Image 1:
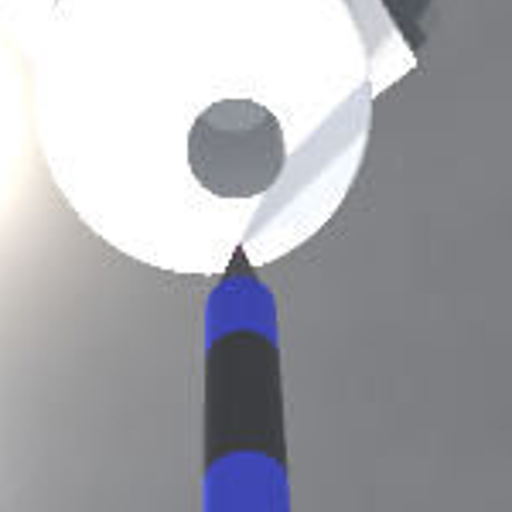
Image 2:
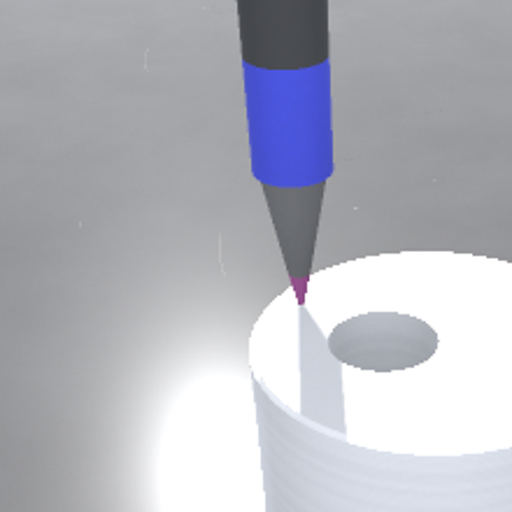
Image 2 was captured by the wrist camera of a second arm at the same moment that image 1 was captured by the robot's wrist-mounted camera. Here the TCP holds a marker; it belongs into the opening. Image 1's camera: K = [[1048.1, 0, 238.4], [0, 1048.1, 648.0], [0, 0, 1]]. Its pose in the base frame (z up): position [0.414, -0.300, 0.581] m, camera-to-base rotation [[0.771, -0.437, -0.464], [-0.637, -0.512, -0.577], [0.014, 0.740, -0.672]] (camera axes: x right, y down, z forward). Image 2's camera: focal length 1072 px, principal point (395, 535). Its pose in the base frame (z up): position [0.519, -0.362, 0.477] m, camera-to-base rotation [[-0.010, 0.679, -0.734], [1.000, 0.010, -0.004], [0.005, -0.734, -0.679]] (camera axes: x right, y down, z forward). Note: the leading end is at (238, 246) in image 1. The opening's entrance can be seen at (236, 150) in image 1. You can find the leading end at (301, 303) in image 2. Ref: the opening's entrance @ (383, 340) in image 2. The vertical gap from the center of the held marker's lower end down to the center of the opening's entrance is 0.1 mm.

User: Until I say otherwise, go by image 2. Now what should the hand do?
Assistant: Move the marker 14.1 mm right and 12.6 mm toward the camera. Then push it straight in.
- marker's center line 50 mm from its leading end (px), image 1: (243, 387)
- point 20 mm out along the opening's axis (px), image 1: (237, 198)
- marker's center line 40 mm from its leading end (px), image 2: (286, 72)
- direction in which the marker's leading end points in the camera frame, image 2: [-0.01, 0.73, 0.68]
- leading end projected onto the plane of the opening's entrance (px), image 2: (301, 304)
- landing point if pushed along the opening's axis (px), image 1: (238, 245)
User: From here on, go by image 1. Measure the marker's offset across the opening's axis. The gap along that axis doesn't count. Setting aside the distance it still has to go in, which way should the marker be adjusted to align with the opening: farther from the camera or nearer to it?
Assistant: Nearer
